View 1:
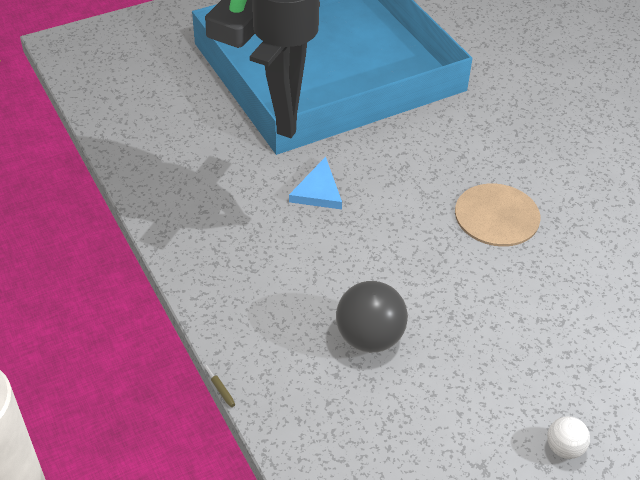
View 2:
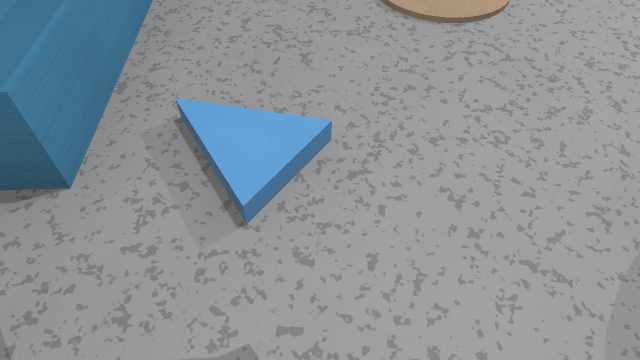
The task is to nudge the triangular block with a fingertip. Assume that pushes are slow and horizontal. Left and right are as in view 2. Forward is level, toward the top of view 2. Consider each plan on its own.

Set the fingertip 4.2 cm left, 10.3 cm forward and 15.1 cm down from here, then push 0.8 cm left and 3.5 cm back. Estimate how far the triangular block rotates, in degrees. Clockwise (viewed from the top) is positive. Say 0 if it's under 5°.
0

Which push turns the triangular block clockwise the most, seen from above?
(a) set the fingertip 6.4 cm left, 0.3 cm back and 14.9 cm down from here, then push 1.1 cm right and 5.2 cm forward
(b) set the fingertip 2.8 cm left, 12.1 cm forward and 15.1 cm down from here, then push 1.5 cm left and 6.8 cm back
(b)

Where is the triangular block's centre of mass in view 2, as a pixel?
(250, 147)

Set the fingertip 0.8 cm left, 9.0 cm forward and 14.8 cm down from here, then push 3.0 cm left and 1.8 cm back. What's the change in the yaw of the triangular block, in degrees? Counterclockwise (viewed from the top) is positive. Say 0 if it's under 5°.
-26

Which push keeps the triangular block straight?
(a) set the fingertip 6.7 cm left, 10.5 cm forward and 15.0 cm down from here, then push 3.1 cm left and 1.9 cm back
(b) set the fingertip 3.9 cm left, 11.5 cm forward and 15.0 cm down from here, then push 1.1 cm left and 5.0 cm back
(b)

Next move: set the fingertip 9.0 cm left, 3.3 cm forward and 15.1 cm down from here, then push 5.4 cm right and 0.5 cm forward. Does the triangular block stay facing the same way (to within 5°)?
No

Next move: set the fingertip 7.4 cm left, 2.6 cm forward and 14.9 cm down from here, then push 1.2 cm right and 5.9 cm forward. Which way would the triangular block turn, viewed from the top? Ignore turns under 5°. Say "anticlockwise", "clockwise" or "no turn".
clockwise

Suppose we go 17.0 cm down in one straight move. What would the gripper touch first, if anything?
The table

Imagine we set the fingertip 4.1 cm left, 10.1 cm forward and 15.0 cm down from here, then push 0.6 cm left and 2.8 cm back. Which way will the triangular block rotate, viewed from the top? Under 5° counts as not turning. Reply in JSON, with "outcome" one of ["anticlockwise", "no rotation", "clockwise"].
{"outcome": "no rotation"}

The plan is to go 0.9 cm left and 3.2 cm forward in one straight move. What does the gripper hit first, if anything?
Nothing

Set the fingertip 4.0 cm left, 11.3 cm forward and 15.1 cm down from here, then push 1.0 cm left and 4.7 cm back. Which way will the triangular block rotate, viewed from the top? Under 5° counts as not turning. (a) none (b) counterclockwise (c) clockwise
a

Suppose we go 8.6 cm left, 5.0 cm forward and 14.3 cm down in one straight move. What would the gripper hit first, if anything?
Nothing
